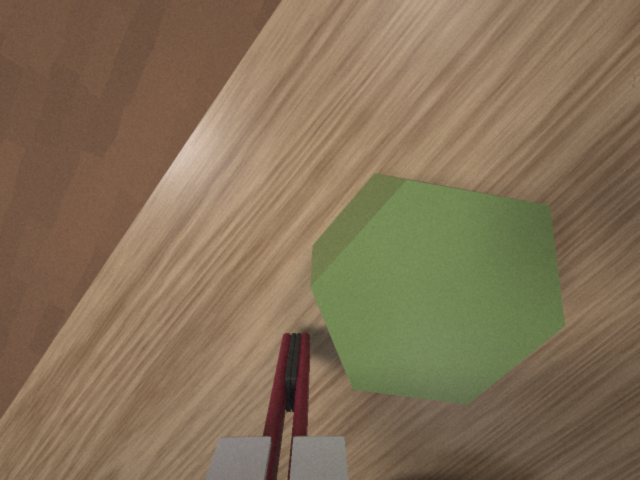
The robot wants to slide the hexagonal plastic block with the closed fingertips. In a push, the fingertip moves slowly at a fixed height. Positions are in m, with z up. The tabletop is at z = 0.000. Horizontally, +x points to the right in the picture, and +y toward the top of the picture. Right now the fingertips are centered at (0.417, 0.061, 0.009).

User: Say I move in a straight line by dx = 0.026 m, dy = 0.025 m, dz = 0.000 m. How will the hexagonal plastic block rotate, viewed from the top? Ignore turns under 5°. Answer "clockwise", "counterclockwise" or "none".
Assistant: none

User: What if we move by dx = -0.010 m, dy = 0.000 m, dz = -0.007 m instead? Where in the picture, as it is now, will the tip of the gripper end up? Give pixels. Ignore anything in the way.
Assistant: (278, 337)

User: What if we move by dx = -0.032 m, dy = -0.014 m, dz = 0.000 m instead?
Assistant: (232, 370)

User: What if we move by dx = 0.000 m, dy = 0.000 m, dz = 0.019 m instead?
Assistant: (293, 377)

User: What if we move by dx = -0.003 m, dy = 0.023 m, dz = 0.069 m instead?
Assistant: (254, 478)
